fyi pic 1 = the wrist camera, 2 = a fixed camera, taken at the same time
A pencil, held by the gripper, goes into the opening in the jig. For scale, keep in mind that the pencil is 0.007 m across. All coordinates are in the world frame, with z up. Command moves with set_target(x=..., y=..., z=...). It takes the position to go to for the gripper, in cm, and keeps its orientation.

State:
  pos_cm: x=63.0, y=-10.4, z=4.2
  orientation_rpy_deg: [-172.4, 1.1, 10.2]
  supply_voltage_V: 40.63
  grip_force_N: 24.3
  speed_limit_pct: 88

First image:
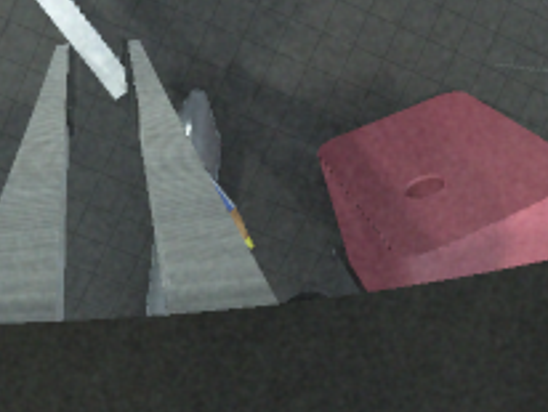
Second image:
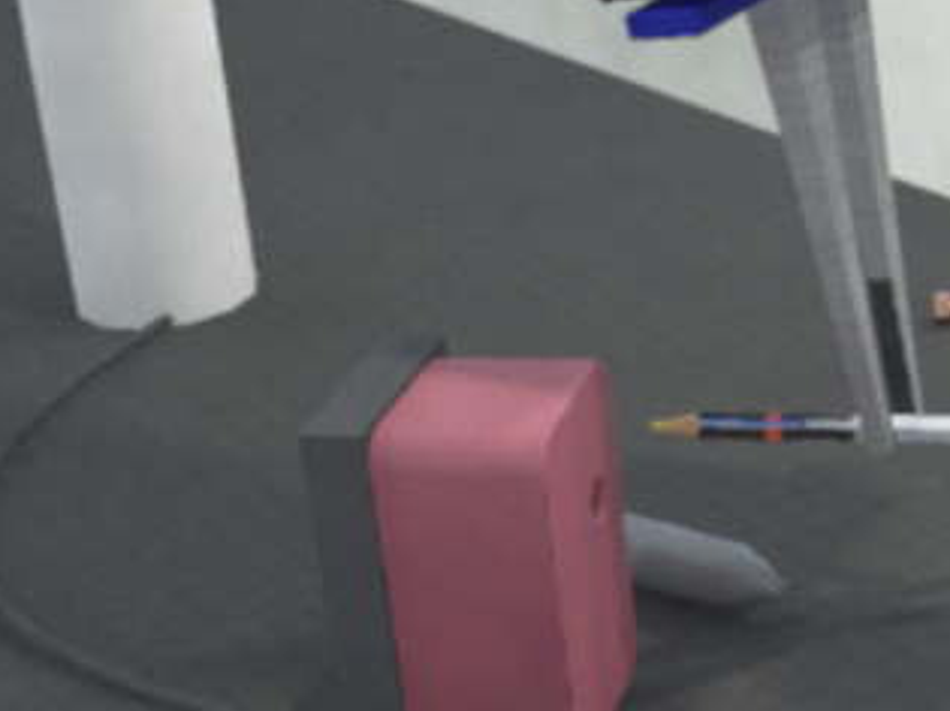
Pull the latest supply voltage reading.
40.63 V
